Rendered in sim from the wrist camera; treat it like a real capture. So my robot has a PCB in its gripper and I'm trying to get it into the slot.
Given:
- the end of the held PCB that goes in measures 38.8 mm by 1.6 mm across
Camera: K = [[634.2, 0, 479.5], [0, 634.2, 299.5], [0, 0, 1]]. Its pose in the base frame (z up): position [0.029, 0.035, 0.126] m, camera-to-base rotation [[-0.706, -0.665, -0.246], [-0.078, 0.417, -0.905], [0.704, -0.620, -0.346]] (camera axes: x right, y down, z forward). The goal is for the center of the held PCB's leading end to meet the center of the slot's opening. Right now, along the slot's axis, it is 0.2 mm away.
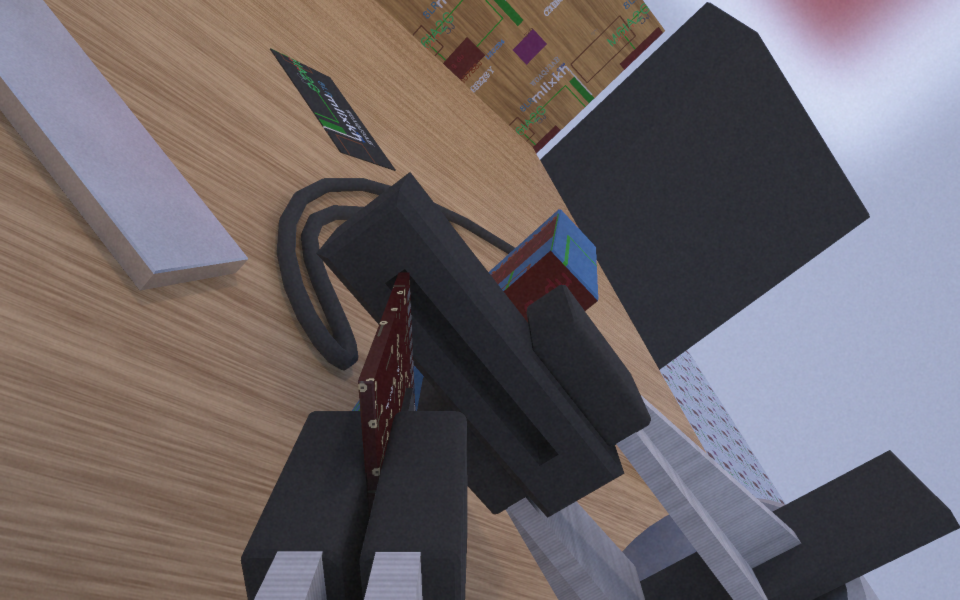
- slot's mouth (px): (476, 373)
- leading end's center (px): (409, 386)
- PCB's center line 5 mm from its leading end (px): (406, 402)
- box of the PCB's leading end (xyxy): [398, 272, 418, 484]
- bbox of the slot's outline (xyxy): [384, 268, 558, 465]
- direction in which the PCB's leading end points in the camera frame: [0.01, -0.37, 0.93]
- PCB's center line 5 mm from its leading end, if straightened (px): (406, 402)
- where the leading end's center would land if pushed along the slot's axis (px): (409, 385)

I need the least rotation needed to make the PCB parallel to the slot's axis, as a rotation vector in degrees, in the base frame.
[0, 0, 0]

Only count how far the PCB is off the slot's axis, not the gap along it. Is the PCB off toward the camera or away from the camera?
away from the camera

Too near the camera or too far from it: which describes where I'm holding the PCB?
Too far from it.

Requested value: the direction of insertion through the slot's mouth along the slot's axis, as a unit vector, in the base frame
[0.01, -1.00, -0.09]

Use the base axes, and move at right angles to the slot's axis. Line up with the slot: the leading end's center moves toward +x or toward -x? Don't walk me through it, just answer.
-x

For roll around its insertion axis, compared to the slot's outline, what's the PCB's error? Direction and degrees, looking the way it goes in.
Clockwise 37°

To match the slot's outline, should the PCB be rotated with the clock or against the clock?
against

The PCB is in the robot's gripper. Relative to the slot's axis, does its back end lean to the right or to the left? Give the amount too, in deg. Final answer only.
0 degrees

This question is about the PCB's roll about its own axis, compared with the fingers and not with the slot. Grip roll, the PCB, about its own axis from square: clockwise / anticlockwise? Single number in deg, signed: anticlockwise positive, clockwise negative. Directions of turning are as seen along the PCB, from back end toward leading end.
0

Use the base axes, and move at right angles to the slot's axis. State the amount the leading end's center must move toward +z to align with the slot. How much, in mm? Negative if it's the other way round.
9.2
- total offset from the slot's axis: 11.0 mm
